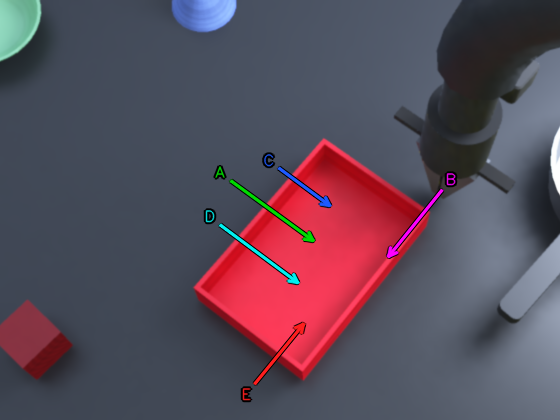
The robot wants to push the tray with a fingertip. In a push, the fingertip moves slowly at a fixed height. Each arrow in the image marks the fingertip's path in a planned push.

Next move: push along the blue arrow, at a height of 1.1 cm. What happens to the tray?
It slides, and turns clockwise by about 20° (seen from above).
